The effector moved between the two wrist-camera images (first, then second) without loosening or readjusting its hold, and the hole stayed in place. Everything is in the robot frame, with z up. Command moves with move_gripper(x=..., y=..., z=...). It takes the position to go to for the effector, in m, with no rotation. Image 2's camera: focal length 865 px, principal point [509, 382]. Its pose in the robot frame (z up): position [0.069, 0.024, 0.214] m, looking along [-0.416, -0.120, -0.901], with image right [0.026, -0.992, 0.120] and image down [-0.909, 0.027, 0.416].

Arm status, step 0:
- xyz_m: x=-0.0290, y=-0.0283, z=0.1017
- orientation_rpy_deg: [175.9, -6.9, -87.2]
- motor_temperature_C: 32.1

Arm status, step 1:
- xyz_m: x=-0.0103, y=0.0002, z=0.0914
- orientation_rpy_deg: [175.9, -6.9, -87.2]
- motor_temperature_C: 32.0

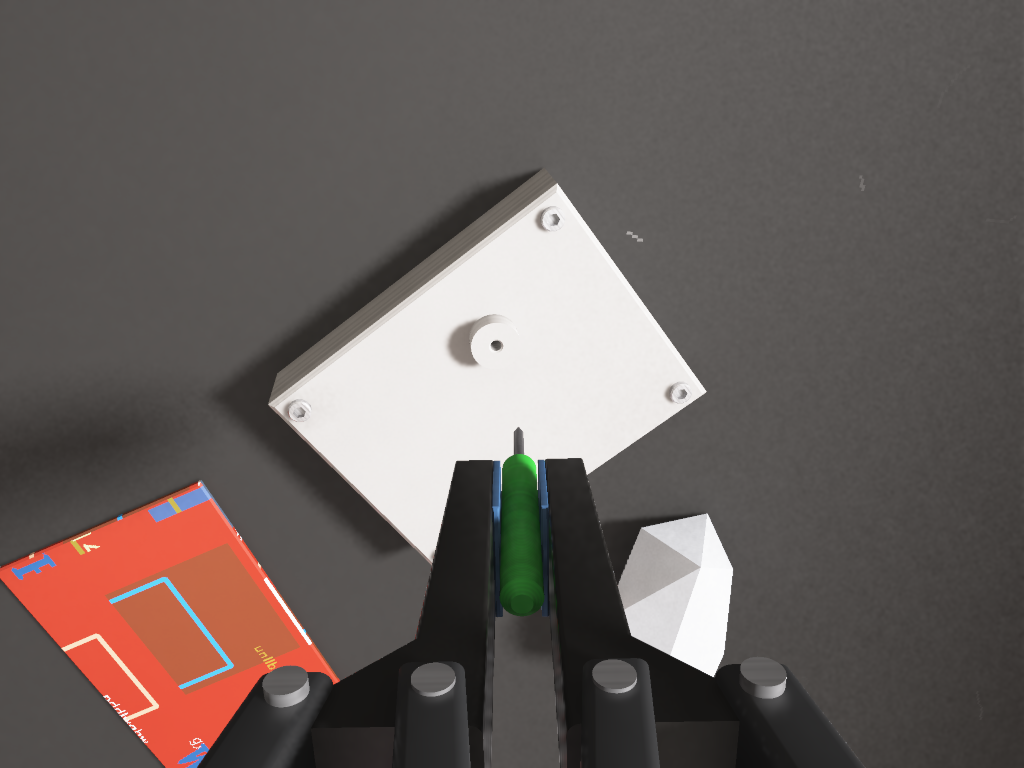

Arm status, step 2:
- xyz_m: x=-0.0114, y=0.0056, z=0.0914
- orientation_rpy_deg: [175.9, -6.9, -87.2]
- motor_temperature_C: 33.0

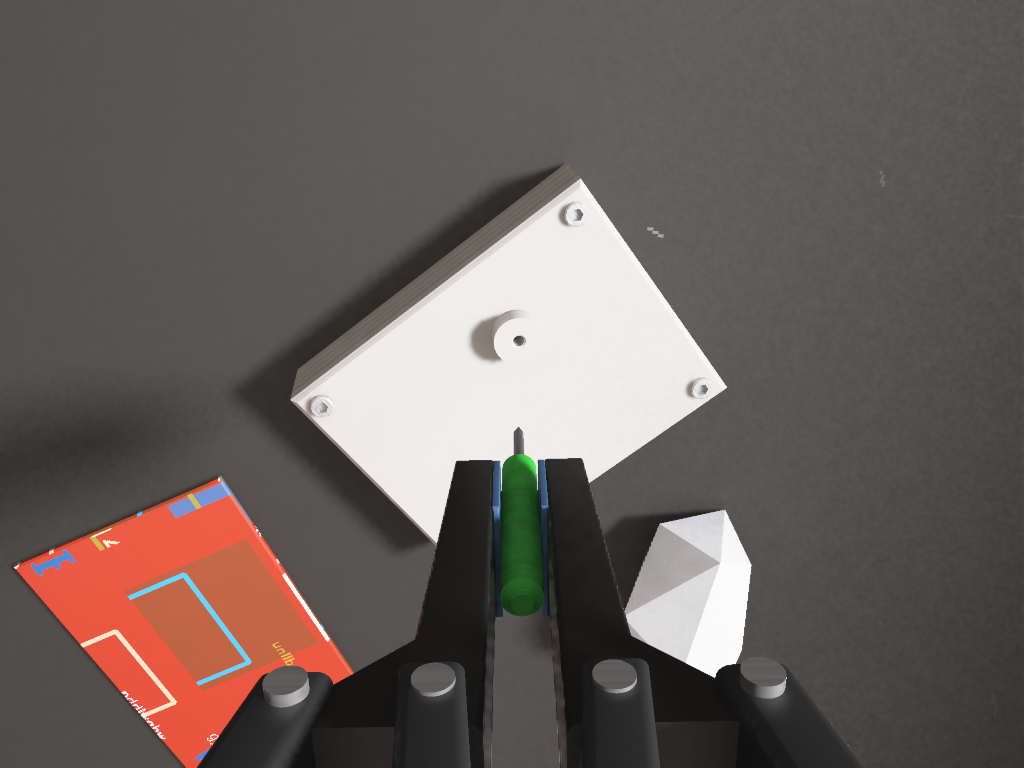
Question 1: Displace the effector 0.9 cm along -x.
move_gripper(x=-0.0204, y=0.0056, z=0.0914)
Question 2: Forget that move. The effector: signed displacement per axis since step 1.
x=-0.0011, y=0.0054, z=0.0000
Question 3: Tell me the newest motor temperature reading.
33.0 C
